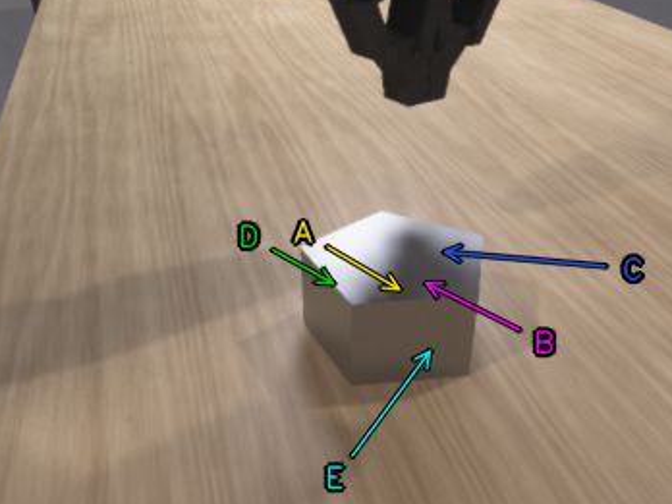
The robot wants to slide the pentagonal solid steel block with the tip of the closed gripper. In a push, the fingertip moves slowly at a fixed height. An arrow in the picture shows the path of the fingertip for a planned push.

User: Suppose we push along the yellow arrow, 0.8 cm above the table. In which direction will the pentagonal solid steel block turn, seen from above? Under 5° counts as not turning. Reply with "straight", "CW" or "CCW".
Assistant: CW

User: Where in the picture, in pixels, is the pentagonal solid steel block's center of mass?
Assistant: (396, 296)

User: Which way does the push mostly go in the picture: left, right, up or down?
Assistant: right
